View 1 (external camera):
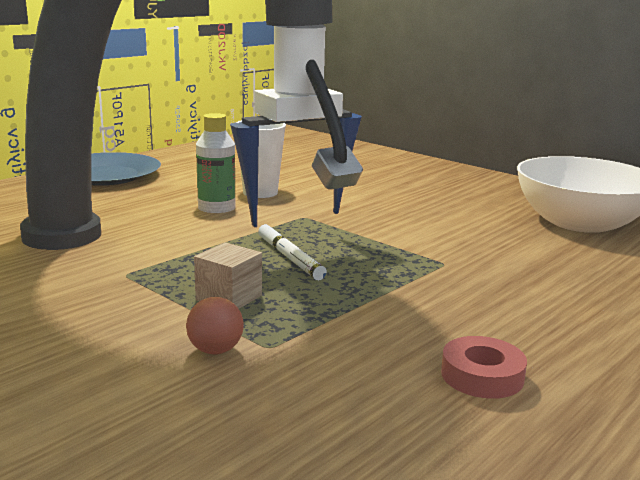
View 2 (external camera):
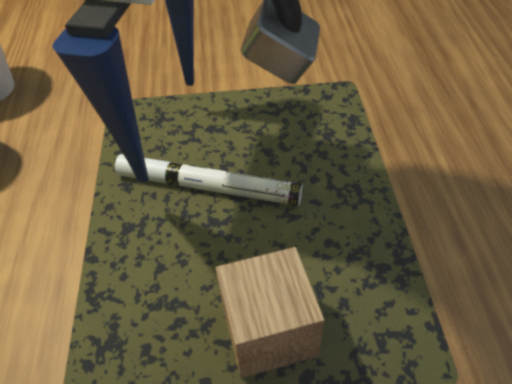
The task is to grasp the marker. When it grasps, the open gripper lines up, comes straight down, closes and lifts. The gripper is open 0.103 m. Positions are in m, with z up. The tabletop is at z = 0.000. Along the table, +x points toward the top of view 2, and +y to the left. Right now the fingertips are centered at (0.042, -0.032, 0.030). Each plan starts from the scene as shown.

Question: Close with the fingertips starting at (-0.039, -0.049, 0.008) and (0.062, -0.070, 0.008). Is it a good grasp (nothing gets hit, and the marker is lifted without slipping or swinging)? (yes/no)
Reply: yes

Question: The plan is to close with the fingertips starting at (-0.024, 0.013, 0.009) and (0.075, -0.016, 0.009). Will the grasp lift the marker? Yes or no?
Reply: Yes

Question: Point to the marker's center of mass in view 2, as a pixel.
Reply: (206, 179)

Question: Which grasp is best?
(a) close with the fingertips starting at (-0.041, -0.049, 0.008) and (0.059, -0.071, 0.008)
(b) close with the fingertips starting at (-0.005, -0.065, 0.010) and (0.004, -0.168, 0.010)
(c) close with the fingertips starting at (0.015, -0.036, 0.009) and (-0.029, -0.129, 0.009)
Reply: (a)

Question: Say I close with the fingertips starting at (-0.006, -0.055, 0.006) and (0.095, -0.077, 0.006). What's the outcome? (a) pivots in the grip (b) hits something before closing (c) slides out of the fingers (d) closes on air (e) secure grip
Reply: e

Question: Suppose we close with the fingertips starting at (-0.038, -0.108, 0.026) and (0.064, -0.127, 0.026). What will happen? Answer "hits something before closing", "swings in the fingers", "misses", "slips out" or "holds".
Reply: misses

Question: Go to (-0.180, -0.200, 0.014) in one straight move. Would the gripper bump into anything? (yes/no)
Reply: yes

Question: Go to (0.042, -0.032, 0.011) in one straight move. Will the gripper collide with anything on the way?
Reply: No

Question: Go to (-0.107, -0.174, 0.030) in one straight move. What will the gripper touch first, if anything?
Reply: The wooden cube

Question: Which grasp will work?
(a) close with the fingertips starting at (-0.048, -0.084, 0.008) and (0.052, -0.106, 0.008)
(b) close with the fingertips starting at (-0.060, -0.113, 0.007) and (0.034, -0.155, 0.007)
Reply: (a)

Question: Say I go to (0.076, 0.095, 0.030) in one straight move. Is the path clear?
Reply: Yes
